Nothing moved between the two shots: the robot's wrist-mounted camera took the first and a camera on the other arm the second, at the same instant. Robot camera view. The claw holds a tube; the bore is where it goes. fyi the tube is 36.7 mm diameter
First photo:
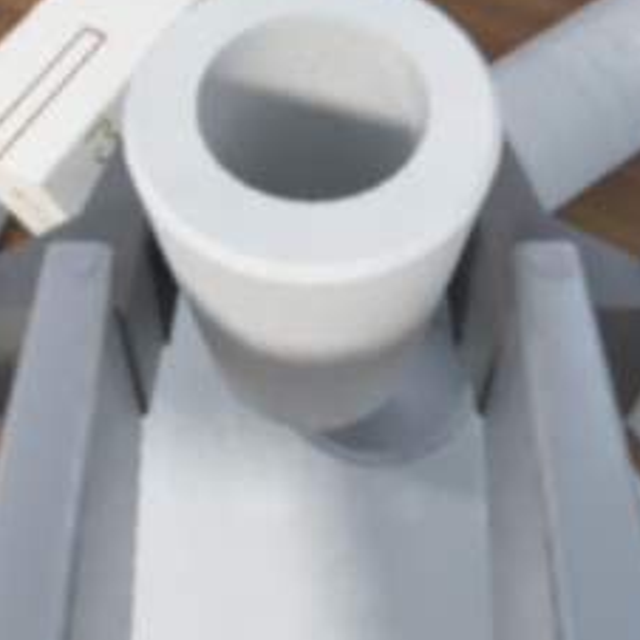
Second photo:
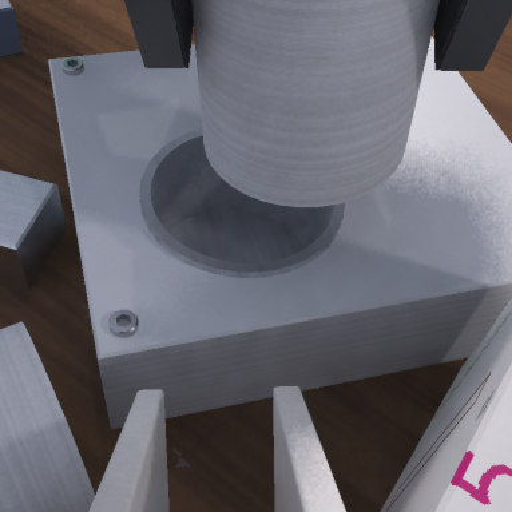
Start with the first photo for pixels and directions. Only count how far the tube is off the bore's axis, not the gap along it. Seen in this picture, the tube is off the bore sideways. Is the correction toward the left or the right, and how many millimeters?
Toward the right, 9.6 mm
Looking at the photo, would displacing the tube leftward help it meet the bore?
No
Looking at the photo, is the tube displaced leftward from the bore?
Yes
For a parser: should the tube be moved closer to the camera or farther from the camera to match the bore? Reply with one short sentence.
It should be moved closer to the camera.
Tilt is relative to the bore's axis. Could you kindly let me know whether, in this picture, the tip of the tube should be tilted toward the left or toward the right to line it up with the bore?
The tip should be tilted toward the right.
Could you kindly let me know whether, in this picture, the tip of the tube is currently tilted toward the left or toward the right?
The tip is tilted toward the left.
